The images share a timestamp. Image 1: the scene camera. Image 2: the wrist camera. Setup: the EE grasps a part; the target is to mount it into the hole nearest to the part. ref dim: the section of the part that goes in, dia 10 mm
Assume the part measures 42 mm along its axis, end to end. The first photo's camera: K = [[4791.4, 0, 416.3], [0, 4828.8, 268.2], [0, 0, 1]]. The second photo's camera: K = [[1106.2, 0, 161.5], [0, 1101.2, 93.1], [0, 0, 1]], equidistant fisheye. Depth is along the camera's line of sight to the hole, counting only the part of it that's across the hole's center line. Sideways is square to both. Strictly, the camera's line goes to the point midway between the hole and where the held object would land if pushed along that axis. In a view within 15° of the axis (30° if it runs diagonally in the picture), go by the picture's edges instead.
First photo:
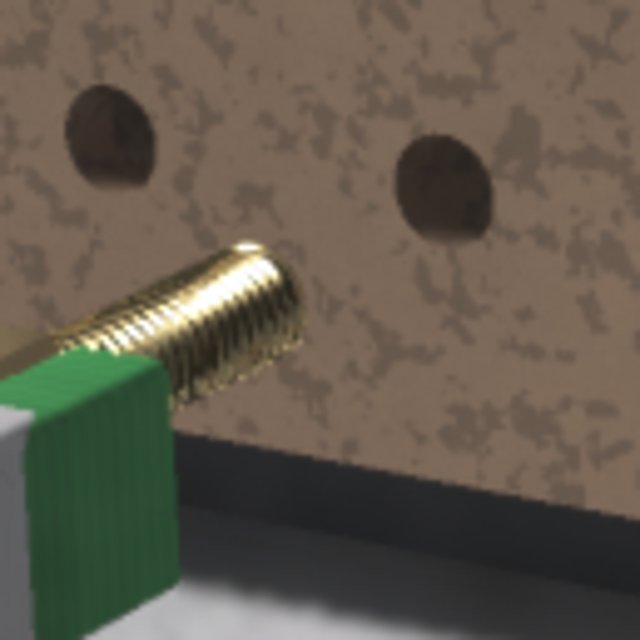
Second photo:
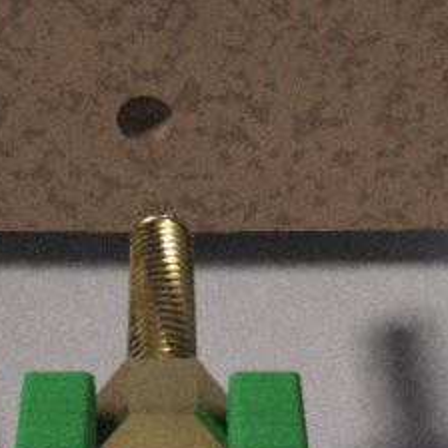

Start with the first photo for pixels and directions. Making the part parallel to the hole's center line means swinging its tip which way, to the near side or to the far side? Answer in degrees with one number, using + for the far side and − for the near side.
0
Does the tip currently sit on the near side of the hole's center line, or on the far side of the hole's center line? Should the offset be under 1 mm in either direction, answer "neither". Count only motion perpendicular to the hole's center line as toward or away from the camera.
near side
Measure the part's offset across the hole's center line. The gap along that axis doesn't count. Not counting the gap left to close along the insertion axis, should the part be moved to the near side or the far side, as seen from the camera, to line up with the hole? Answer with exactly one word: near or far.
far
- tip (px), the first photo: (259, 300)
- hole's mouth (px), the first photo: (443, 191)
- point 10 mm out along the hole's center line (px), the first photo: (380, 222)
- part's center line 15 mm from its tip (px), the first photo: (150, 354)
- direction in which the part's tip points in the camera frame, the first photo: [0.54, -0.27, 0.79]
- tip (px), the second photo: (161, 236)
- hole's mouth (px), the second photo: (145, 119)
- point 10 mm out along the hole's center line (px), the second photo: (144, 152)
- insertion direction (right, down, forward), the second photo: [0.00, -0.55, 0.83]
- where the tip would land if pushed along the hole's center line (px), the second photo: (161, 118)
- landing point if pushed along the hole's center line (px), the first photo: (473, 195)
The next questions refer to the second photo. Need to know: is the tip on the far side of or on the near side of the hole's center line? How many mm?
near side, 0.2 mm
